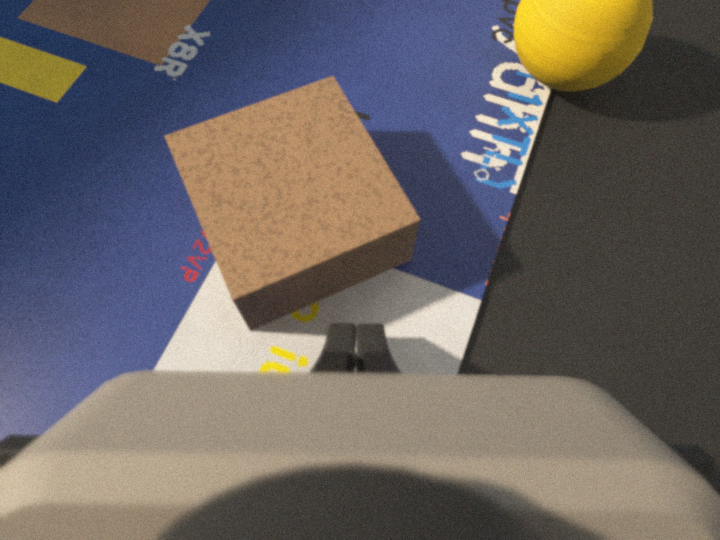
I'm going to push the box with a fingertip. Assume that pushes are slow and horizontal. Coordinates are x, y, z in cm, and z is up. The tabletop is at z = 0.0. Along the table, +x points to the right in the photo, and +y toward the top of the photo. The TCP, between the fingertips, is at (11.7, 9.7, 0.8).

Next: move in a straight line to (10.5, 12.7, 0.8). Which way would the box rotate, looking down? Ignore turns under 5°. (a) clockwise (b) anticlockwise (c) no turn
c

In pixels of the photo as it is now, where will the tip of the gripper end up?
(319, 258)

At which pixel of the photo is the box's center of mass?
(292, 200)

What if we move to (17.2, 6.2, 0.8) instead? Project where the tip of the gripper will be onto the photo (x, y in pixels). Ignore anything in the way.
(539, 457)
